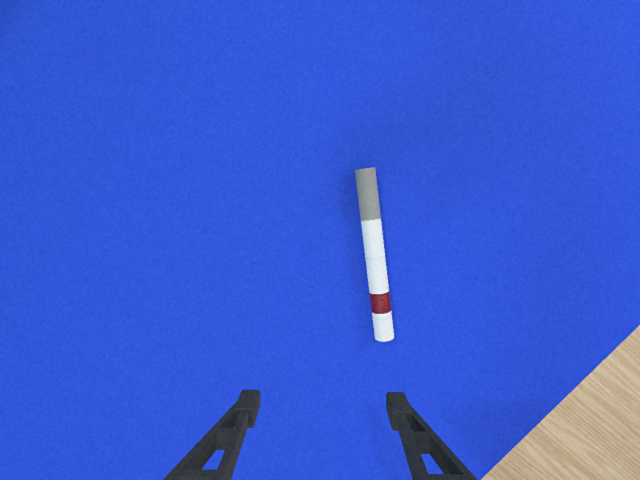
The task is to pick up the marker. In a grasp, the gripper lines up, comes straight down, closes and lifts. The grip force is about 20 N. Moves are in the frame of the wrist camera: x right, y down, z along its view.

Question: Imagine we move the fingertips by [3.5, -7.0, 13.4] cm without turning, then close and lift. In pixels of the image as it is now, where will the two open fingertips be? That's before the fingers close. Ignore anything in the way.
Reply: [330, 239] and [398, 240]

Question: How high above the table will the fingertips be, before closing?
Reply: 0.6 cm

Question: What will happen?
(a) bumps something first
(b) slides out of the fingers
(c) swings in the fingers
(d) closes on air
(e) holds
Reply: e
